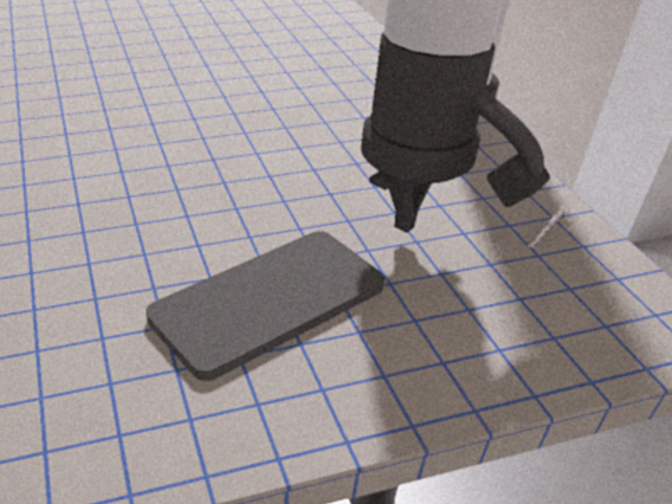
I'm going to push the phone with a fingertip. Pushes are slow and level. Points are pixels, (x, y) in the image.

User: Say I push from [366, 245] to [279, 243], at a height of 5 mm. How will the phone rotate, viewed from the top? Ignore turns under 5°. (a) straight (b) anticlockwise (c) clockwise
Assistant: b
